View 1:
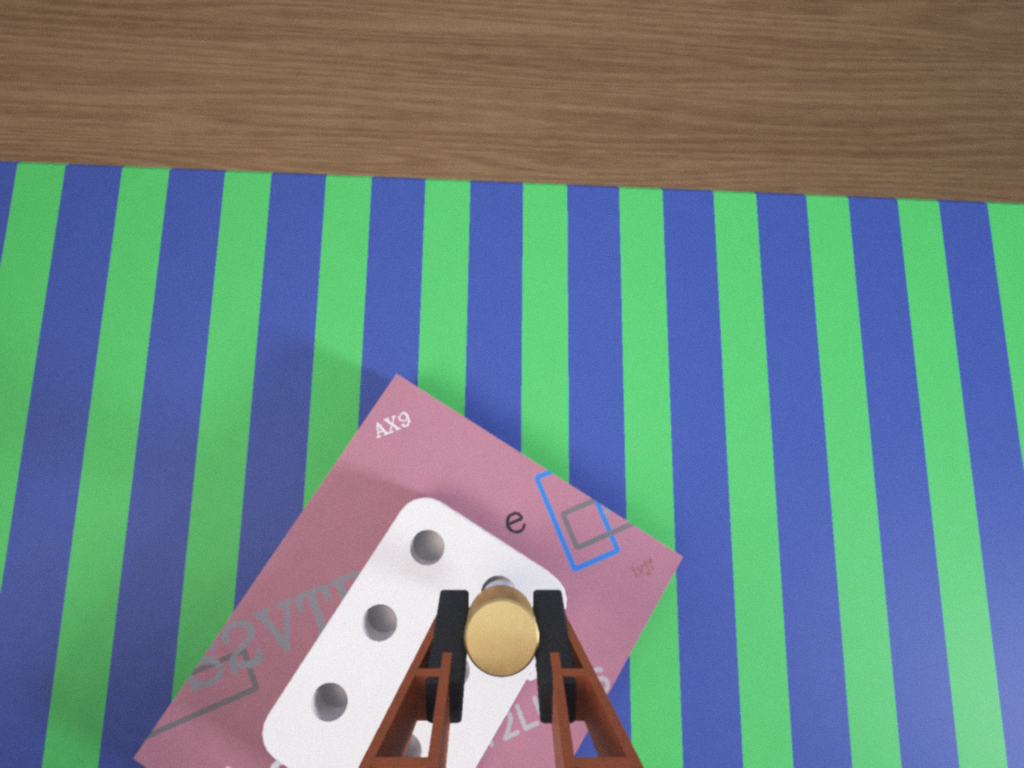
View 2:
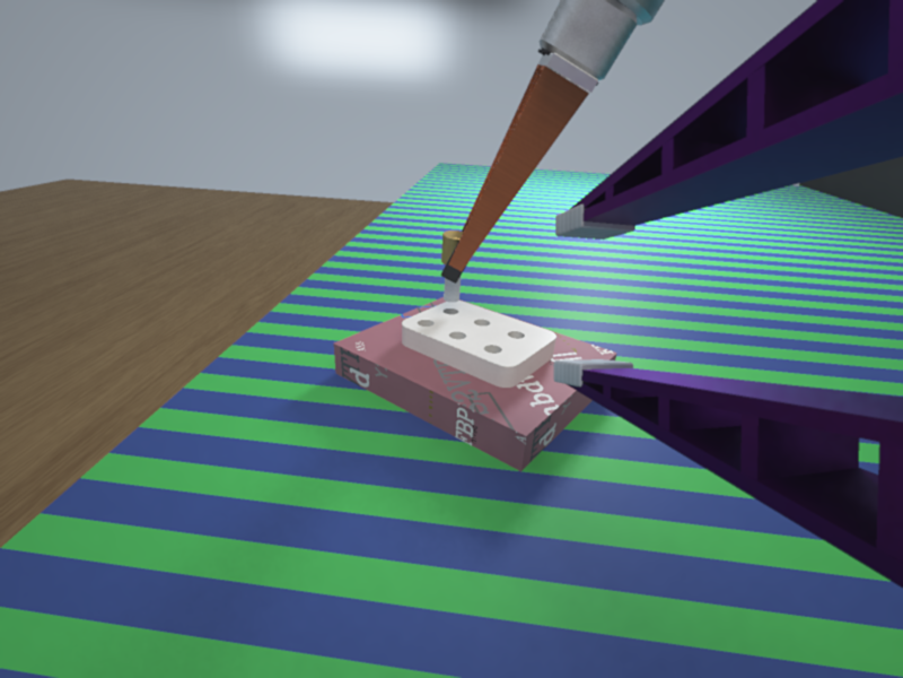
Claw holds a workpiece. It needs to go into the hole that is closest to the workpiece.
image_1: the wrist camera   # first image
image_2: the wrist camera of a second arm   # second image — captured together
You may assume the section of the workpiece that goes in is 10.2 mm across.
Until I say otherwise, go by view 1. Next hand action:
Tilt the workpiece's rear end 2.7 deg right, pivoting on its tip. Then slide it straight in.

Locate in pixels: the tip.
(499, 598)

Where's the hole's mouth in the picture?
(498, 593)

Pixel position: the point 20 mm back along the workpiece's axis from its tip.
(500, 614)

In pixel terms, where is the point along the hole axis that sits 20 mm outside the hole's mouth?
(502, 606)

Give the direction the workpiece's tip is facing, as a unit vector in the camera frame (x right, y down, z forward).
[-0.01, 0.16, 0.99]

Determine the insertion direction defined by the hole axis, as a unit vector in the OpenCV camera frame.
[-0.06, 0.18, 0.98]

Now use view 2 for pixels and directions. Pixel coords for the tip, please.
(451, 299)

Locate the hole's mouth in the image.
(450, 311)

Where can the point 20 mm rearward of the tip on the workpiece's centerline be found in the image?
(453, 270)

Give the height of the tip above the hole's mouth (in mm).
8.6

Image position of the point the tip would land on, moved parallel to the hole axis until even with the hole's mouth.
(450, 311)

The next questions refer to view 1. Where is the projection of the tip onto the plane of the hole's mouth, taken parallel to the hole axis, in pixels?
(498, 593)

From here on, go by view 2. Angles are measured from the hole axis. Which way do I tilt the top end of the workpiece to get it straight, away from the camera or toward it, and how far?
Away from the camera, 2.8 degrees

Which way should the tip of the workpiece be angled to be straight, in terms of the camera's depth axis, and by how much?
Toward the camera, 2.8°
